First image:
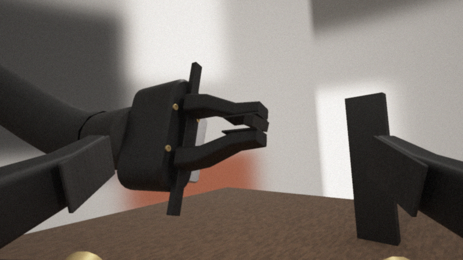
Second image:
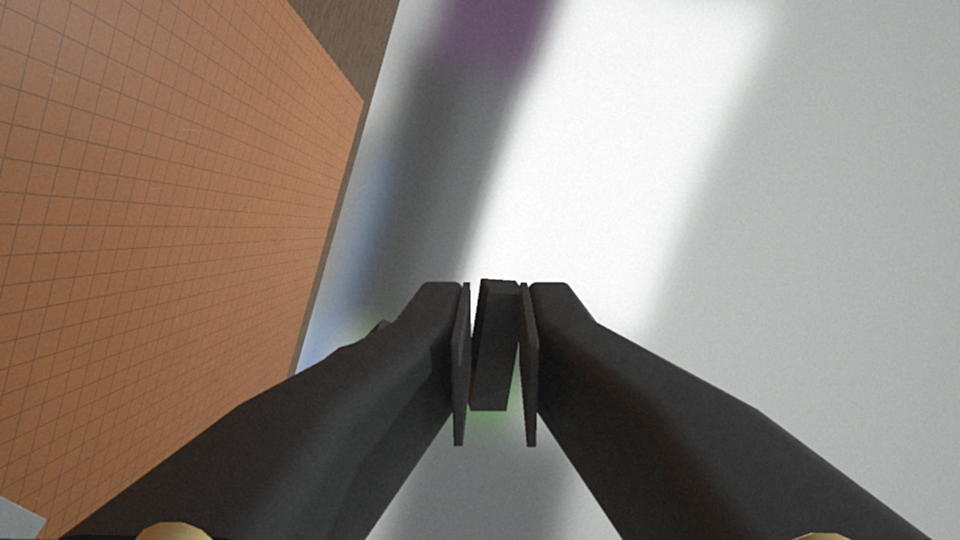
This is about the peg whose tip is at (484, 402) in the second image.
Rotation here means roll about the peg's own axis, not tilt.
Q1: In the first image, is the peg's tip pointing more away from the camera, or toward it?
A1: Toward
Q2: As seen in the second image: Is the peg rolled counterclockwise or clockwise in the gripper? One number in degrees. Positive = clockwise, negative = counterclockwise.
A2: -13
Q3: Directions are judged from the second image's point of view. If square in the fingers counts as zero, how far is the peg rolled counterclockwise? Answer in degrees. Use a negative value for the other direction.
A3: 13
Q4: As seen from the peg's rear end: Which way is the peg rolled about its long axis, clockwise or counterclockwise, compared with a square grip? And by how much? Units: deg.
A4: Counterclockwise, 13°
